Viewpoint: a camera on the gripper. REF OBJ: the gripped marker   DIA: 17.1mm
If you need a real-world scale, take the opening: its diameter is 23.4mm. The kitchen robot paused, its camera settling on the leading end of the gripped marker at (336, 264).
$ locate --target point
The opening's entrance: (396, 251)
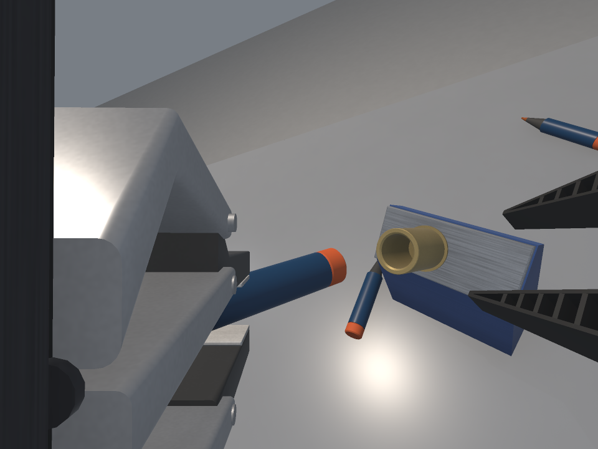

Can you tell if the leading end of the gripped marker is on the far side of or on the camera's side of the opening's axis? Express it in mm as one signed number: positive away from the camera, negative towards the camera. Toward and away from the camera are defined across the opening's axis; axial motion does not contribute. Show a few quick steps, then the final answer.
Leading end at (336, 264), opening at (396, 251)
Gap along the axis ≈ 79.3 mm
Pushed straight in, it lands at (410, 255)
Its miss has a component of 13.8 px towards the camera
Scale that way ≈ 1.41 px/mm
Offset = 13.8 / 1.41 = 9.8 mm
Answer: -9.8
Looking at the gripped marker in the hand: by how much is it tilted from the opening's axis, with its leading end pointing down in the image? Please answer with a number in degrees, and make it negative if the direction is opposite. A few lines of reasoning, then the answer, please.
Leading end at (336, 264)
50 mm back along its center line: (242, 296)
If it were straight, that would be at (254, 275)
The difference has a component of 20.7 px down in the image
At about 2.6 px/mm, that's 20.7 / 2.6 = 8.0 mm
Its back end leans asin(8.0 / 50) = 9° that way, so its leading end points up in the image
Answer: -9
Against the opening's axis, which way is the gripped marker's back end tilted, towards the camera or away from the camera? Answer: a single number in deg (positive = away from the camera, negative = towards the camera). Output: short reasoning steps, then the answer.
If it were straight, the gripped marker would be seen about 38° from end-on
It's seen about 53° from end-on
Its back end leans 53 - 38 = 15° away from the camera, so its leading end points towards the camera
Answer: 15
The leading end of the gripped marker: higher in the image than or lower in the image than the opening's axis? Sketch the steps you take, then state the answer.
Leading end at (336, 264), opening at (396, 251)
Gap along the axis ≈ 79.3 mm
Pushed straight in, it lands at (410, 255)
Its miss has a component of 5.6 px down in the image
Scale that way ≈ 1.53 px/mm
Offset = 5.6 / 1.53 = 3.7 mm
Answer: Lower
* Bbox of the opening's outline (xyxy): [380, 233, 412, 268]
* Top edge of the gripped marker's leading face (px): (332, 249)
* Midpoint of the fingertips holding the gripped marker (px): (220, 301)
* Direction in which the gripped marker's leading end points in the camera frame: [0.81, -0.19, 0.55]
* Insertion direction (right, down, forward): [0.69, 0.01, 0.73]
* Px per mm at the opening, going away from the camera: 1.4
